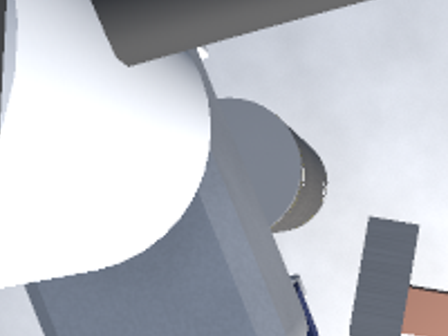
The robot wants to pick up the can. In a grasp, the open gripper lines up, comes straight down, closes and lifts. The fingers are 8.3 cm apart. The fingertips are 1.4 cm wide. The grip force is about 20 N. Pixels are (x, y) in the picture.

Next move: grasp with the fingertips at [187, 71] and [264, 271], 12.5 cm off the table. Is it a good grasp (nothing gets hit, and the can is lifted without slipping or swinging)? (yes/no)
yes
